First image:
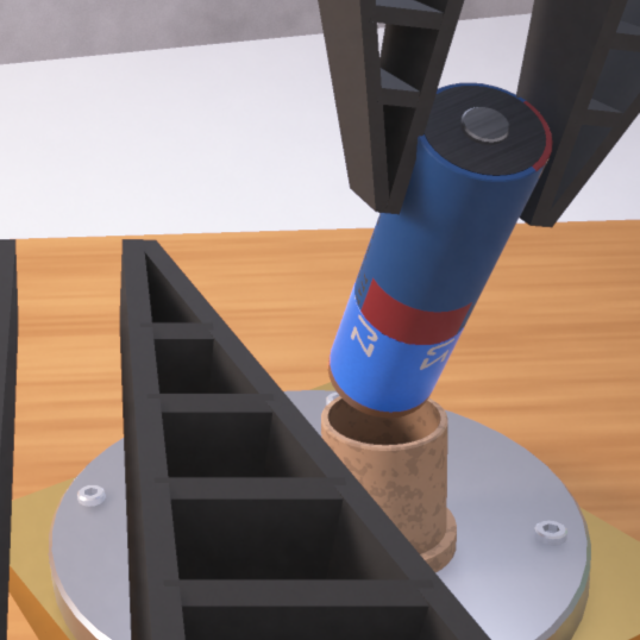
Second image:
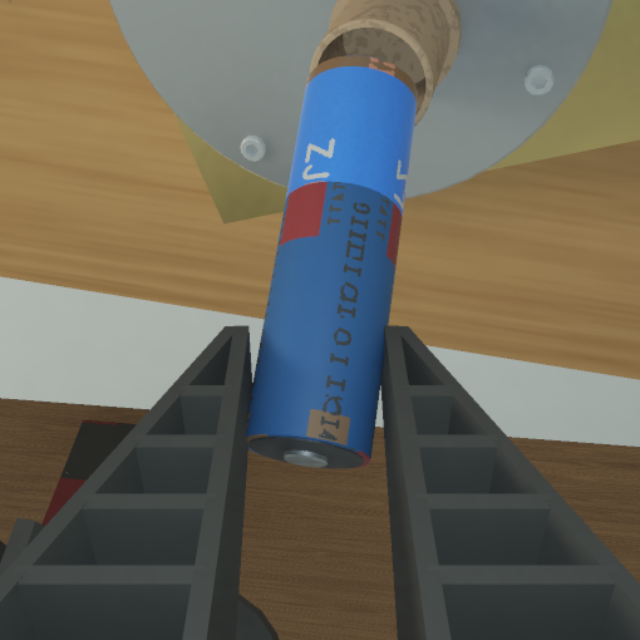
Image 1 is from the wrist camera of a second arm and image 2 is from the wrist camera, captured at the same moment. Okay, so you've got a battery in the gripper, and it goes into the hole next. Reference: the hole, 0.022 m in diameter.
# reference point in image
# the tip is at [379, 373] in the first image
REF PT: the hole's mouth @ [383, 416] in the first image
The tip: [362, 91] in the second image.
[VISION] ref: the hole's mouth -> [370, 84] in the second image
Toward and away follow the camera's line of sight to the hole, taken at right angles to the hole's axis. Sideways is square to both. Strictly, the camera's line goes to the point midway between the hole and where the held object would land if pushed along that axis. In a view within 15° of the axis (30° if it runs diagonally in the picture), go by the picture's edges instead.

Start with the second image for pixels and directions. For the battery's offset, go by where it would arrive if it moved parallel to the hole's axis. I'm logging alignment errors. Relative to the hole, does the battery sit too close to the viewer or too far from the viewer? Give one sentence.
It sits too close to the viewer.
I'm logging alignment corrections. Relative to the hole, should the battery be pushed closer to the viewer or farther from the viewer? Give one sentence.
It should be pushed farther from the viewer.
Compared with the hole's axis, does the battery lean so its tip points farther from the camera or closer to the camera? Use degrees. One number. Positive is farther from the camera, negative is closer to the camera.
-27
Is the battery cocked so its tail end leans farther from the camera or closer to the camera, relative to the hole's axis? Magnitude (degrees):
farther, 27 degrees
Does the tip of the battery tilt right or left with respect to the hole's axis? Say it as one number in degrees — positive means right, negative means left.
-15
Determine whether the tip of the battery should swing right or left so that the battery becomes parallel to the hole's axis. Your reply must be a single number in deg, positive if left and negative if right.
-15
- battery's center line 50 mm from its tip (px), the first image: [448, 212]
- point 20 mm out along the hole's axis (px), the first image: [382, 327]
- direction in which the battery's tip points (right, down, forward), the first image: [-0.02, 0.59, 0.81]
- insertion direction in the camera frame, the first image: [0.11, 0.91, 0.40]
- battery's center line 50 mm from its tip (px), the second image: [323, 339]
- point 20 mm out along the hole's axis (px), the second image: [348, 128]
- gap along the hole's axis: 0.009 m
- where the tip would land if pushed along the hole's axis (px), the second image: [371, 73]
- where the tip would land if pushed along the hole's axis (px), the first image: [380, 411]
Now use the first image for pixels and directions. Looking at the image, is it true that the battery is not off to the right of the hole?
Yes
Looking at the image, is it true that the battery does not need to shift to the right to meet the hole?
No
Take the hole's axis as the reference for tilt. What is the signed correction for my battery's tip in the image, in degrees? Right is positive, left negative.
13°
